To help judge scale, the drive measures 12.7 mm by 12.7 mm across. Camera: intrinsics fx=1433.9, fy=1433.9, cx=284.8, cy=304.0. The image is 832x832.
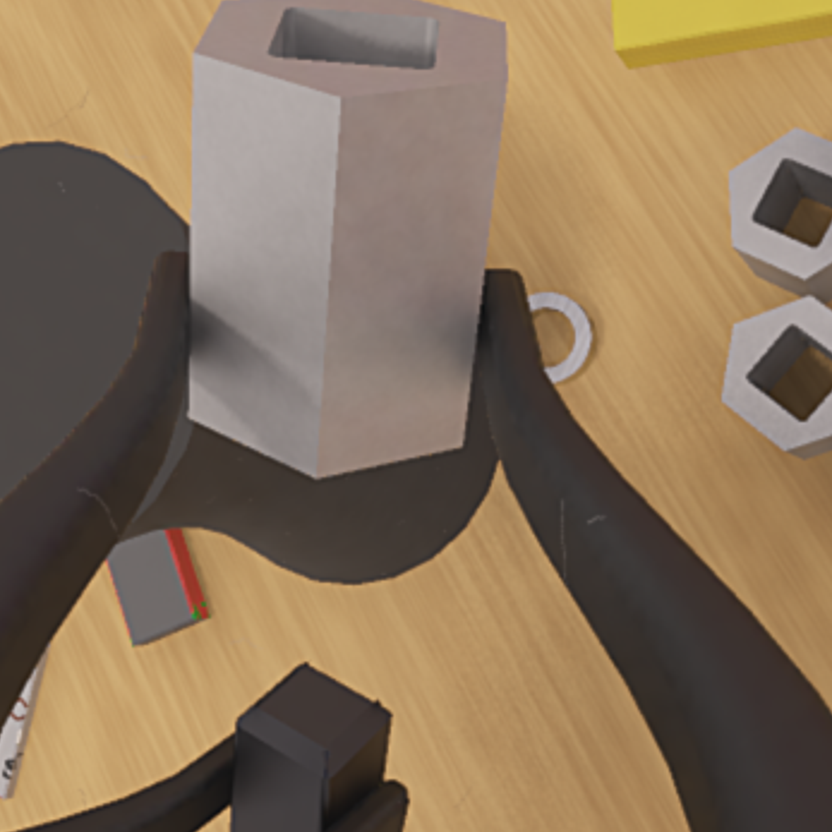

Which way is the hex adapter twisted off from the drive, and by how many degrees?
Counterclockwise, 30°
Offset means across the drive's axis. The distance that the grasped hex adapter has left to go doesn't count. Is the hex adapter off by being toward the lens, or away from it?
Toward the lens, 2.8 mm.
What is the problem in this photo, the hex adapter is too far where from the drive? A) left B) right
A
